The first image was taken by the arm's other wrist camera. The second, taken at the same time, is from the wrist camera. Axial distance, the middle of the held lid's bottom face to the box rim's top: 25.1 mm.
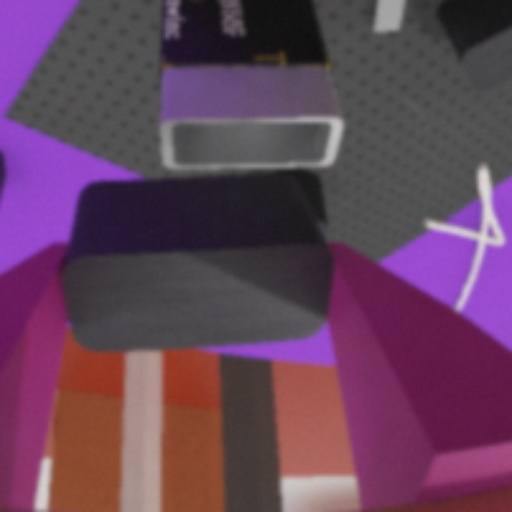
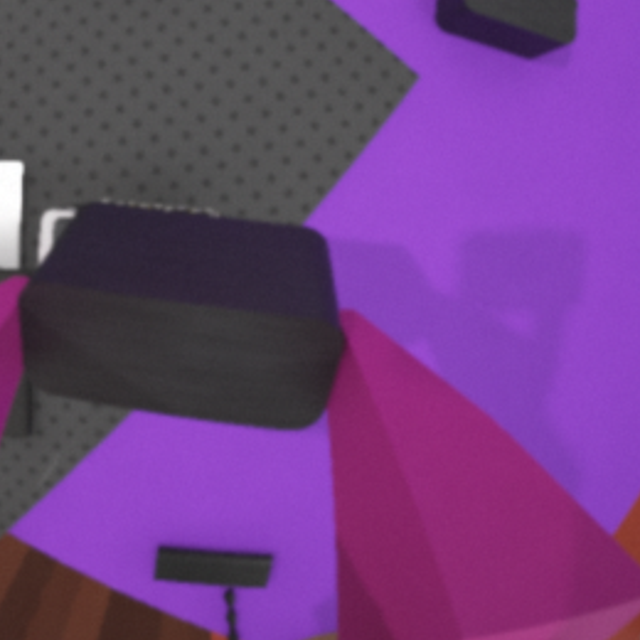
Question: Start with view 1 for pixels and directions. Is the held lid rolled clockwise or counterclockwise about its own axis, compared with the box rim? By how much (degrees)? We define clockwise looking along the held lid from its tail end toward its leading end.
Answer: clockwise, 0.4°
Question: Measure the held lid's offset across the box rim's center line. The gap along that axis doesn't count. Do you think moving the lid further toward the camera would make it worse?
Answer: No
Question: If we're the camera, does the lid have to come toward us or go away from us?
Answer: toward us
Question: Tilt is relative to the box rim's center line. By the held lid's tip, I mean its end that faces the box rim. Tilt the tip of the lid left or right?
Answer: Right
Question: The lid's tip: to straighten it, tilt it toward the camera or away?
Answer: Toward, by 23.8°.
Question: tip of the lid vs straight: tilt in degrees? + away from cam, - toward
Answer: +23.8°
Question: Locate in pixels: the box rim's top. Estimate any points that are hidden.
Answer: [251, 144]
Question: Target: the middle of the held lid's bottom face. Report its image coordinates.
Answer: [190, 222]
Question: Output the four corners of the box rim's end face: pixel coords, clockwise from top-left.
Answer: [160, 120], [345, 118], [332, 165], [163, 168]
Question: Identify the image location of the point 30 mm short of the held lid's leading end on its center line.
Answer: [199, 292]
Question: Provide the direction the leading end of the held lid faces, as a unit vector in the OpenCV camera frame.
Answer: [-0.08, -0.38, 0.92]
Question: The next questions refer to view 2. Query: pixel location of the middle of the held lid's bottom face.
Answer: [196, 267]
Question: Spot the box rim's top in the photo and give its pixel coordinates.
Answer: [131, 257]
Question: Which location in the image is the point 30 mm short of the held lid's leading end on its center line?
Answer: [176, 350]
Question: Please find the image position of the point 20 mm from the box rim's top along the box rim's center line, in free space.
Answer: [120, 266]
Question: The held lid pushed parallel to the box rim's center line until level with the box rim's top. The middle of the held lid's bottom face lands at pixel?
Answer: [197, 255]
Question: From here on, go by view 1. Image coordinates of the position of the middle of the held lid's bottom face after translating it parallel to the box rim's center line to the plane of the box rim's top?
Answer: [189, 150]
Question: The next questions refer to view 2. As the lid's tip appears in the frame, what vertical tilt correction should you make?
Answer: Tip tilted down
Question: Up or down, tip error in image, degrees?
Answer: Up 23.5°
